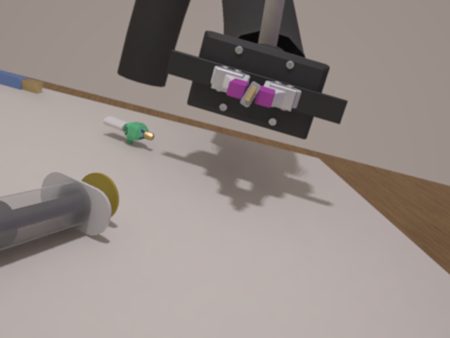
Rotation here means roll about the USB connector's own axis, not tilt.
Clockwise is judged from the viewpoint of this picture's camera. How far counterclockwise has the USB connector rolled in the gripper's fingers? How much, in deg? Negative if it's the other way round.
-15
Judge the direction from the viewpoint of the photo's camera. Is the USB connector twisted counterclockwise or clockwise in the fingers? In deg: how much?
Clockwise, 15 degrees
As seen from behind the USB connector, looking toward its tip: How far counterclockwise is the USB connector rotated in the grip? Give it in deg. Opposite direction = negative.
15
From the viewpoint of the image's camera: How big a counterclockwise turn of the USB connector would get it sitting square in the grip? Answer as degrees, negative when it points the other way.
15
